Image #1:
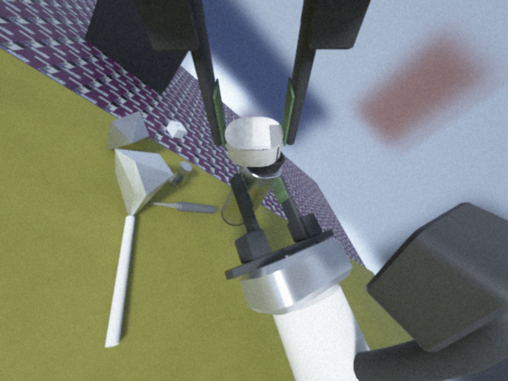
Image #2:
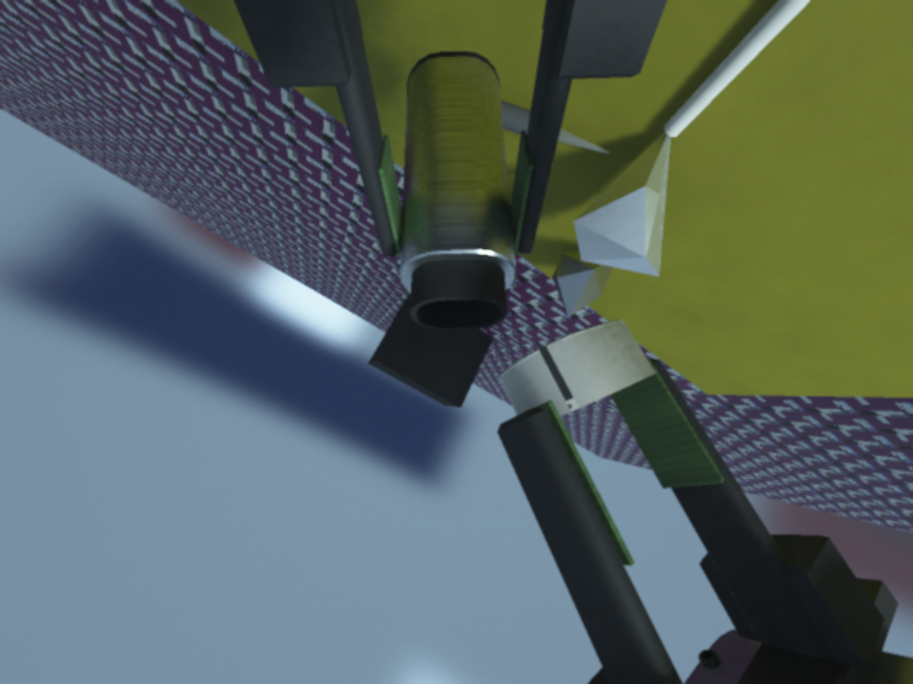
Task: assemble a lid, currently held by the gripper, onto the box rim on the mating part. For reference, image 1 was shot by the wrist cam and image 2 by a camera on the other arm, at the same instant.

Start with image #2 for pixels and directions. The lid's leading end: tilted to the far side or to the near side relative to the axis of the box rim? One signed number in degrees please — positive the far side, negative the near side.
-5
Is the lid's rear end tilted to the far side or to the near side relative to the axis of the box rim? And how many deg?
5° to the far side
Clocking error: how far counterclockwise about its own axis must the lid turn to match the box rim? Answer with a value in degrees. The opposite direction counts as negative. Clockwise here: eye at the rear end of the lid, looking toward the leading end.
25
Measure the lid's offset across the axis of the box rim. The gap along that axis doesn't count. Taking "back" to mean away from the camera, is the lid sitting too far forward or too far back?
too far forward
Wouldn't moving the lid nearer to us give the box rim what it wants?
No
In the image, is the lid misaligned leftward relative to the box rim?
No
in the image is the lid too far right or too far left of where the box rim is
too far right
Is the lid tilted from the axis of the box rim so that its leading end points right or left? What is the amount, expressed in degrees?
21° left
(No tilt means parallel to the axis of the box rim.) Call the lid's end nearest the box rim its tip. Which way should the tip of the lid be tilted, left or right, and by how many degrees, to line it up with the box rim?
Right, 21 degrees
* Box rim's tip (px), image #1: [269, 153]
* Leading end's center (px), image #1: [254, 149]
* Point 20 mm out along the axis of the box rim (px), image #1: [279, 134]
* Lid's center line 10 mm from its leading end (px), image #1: [254, 138]
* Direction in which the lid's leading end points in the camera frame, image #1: [0.01, 0.52, 0.85]
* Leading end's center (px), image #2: [559, 350]
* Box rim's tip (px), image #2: [458, 315]
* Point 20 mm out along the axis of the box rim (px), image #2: [460, 379]
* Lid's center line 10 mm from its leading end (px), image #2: [578, 385]
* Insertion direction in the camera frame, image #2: [-0.02, -0.94, 0.34]
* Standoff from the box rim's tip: 15 mm
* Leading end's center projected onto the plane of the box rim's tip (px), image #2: [552, 297]
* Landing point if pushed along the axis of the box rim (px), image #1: [246, 165]
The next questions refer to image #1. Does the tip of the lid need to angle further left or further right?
Further left
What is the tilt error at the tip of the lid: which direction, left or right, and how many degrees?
Right, 17°
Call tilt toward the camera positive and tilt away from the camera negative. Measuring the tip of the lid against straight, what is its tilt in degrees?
-14°
